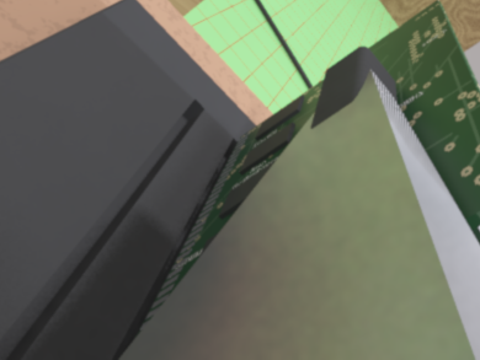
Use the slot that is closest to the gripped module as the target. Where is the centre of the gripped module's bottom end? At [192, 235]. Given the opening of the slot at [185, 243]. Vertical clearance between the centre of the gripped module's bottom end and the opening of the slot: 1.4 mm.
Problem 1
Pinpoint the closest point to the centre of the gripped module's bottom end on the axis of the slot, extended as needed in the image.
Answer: [190, 240]
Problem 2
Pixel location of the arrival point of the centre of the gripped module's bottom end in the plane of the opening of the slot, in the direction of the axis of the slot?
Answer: [187, 238]
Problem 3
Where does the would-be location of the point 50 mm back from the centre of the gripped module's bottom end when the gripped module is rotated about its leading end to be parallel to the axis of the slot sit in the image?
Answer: [398, 101]
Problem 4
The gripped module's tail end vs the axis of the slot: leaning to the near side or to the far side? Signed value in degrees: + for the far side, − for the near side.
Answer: 0
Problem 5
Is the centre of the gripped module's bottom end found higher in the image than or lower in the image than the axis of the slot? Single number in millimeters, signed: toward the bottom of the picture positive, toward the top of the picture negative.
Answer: -0.5
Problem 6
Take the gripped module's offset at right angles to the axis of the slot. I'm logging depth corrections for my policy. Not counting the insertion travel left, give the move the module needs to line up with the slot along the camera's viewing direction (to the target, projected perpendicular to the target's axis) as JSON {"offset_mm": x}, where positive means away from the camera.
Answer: {"offset_mm": -1.2}
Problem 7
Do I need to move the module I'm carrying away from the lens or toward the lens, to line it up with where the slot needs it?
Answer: I need to move it toward the lens.
